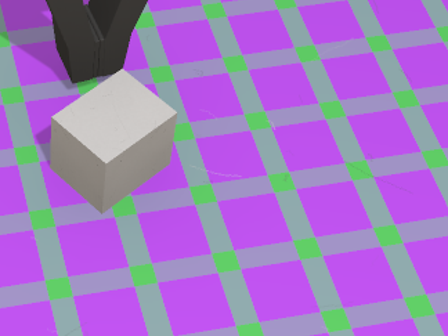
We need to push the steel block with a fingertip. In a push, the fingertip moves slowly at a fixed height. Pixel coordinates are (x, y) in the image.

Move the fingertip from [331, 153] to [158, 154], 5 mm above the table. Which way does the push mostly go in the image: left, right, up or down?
left

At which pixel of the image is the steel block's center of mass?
[112, 141]

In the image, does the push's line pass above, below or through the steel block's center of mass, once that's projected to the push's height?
Through it

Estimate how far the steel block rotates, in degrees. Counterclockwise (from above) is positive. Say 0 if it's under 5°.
0
